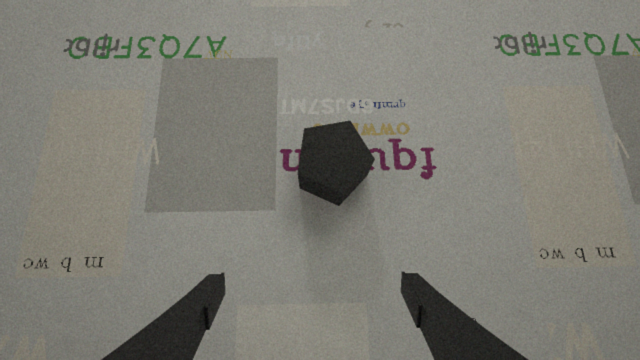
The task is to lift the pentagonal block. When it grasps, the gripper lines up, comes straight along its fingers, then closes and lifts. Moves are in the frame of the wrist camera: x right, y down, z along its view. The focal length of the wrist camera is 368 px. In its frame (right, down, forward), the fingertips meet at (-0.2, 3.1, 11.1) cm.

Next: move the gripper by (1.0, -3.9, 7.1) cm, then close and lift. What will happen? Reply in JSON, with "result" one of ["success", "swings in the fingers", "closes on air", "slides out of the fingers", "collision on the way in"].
{"result": "success"}
